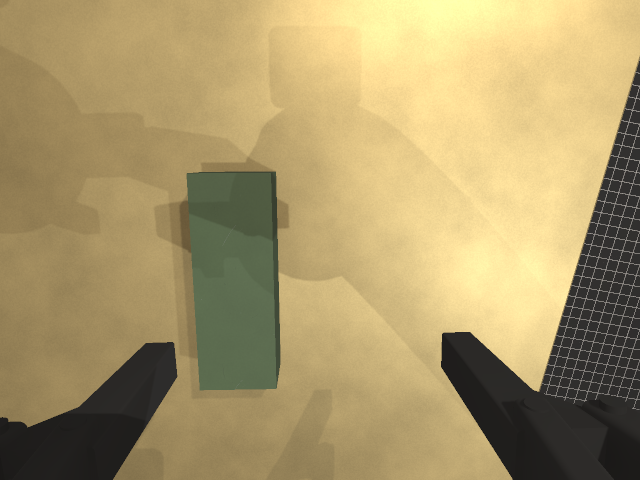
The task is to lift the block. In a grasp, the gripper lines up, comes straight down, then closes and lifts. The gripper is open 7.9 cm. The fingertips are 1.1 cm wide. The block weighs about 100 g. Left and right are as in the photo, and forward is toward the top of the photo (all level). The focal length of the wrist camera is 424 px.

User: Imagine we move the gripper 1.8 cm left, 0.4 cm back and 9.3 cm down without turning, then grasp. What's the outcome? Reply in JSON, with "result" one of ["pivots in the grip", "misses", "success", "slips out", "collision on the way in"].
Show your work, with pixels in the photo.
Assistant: Open fingertips: (197, 284) and (351, 279)
Their height above the table: 1.1 cm
Way in: clear.
The fingers overlap it by 1.8 cm from their tips.
Width at the pads: 3.7 cm
Once gripped, the pads press on it head-on.
Weight: about 100 g
Center of mass: (238, 278), 0.3 cm horizontally from the middle of where it's gripped
The pads can hold that.
Answer: {"result": "success"}
